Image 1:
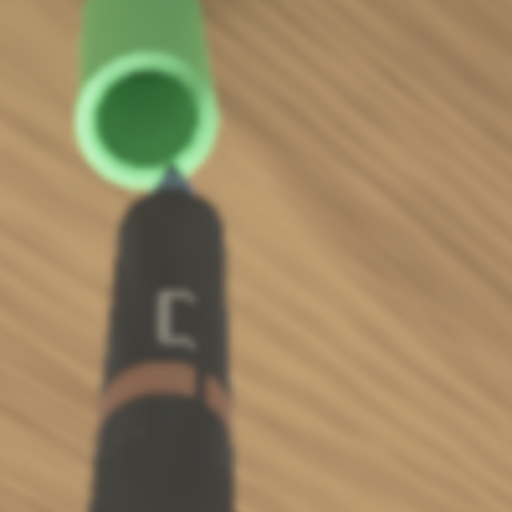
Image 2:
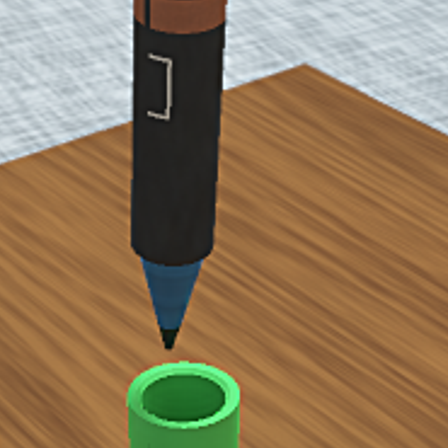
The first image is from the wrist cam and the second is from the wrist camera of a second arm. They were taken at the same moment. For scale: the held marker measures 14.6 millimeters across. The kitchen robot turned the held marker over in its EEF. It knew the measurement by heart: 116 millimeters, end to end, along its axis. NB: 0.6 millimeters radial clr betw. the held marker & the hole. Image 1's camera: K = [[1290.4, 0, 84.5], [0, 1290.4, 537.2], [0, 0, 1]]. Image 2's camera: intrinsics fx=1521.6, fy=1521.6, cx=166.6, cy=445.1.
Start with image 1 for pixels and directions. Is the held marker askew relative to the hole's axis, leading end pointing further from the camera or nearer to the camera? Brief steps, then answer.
If it were straight, the held marker would be seen about 26° from end-on
It's seen about 24° from end-on
Its back end leans 26 - 24 = 2° nearer to the camera, so its leading end points further from the camera
So: Further

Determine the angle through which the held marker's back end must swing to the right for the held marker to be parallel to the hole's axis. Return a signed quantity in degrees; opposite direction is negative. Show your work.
Leading end at (173, 167)
50 mm back along its center line: (167, 345)
If it were straight, that would be at (190, 360)
The difference has a component of 21.6 px to the left
At about 8.56 px/mm, that's 21.6 / 8.56 = 2.5 mm
Its back end leans asin(2.5 / 50) = 3° that way, so its leading end points to the right
So: 3

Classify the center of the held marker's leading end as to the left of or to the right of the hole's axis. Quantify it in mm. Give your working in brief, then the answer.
Leading end at (173, 167), hole at (147, 122)
Gap along the axis ≈ 7.5 mm
Pushed straight in, it lands at (171, 145)
Its miss has a component of 22.8 px to the right
Scale that way ≈ 6.69 px/mm
Offset = 22.8 / 6.69 = 3.4 mm
So: Right, 3.4 mm

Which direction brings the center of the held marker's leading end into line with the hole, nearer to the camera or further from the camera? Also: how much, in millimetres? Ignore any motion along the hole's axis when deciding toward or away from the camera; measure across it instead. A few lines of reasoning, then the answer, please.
Image 1: leading end at (173, 167), hole at (147, 122)
Image 2: leading end at (168, 347), hole at (183, 394)
Let g be the gap along the axis, d the offset away from image 1's camera, and s the offset to the right in image 1
s ≈ 3.4 mm
In image 1 it looks 6.5 mm out along the axis: 0.41 g + 0.91 d - 0.02 s = 6.5
In image 2 it looks 8.6 mm out along the axis: 0.81 g + 0.57 d + 0.11 s = 8.6
Solving: g = 7.4 mm, d = 3.9 mm
So: Nearer, 3.9 mm

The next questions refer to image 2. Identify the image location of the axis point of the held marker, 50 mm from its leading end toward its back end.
(176, 102)

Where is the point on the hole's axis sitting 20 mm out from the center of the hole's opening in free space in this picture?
(182, 302)

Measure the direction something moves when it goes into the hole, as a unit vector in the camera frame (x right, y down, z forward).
[0.02, 0.79, 0.61]

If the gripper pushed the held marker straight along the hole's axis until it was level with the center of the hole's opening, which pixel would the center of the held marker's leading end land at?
(169, 380)
